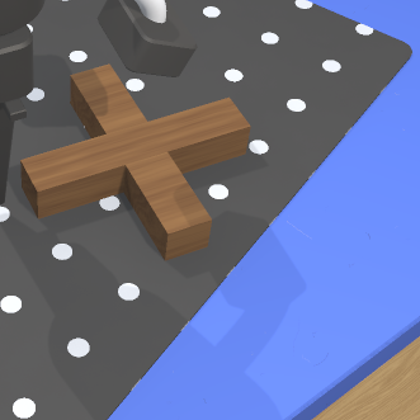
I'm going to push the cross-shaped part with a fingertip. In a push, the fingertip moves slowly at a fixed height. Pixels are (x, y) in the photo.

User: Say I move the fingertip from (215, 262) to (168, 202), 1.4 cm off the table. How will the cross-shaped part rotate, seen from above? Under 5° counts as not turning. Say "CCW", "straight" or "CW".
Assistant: straight
